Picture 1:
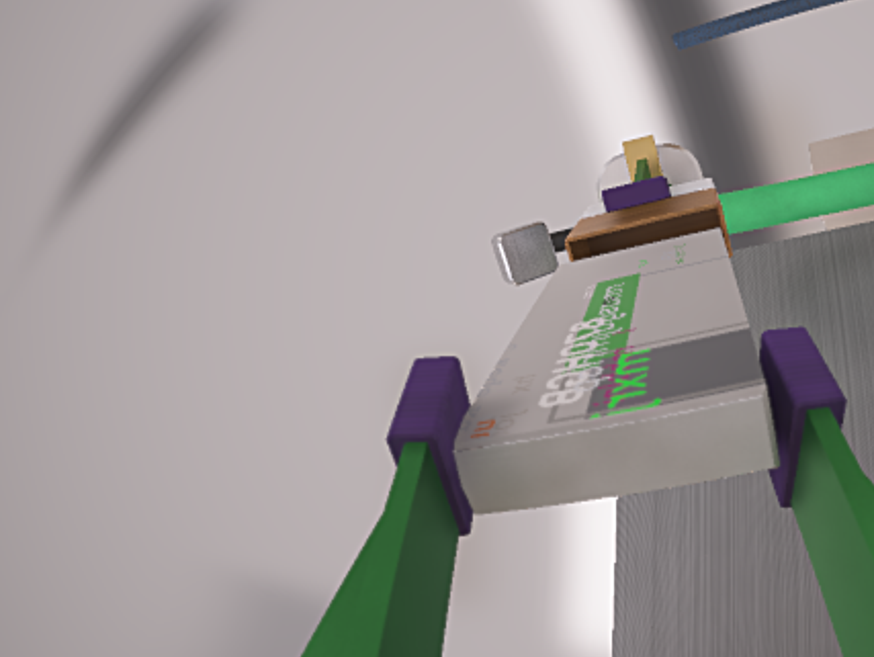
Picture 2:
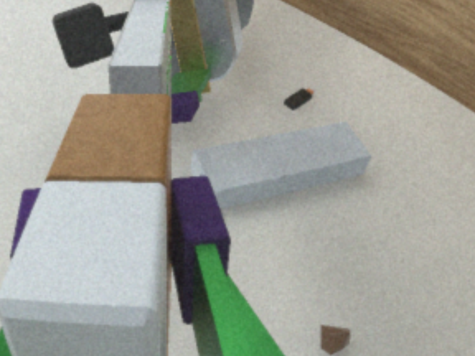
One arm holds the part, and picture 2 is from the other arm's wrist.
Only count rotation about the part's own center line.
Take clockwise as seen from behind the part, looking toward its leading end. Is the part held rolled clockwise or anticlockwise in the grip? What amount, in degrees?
10.8 deg anticlockwise
